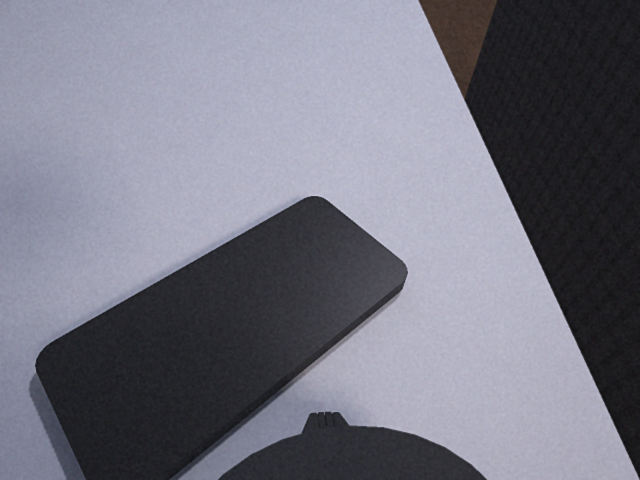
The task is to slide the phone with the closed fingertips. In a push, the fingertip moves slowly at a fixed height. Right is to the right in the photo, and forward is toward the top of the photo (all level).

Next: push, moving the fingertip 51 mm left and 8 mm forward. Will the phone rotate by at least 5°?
Yes.

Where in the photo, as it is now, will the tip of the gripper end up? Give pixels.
(189, 403)

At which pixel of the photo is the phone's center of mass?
(241, 314)

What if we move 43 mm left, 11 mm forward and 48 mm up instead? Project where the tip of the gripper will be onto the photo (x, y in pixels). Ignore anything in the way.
(187, 333)

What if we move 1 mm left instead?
(322, 426)

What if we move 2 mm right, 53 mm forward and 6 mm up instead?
(328, 295)
